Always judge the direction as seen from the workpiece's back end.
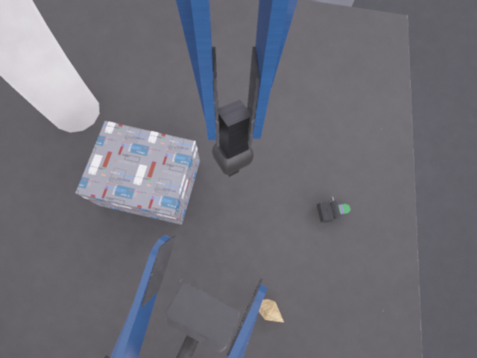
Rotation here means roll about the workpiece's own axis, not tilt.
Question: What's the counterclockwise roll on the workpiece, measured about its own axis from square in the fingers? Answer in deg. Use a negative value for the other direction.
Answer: 27
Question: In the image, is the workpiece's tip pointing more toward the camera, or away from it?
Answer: away
